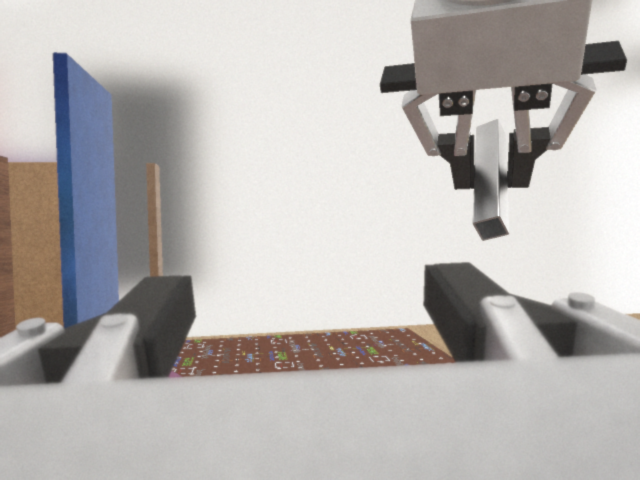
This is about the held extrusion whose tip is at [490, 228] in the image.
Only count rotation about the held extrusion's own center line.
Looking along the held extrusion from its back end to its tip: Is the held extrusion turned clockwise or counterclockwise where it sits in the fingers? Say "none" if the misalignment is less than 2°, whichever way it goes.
clockwise
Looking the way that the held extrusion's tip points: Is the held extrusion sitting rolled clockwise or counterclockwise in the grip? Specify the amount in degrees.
clockwise, 21.5°
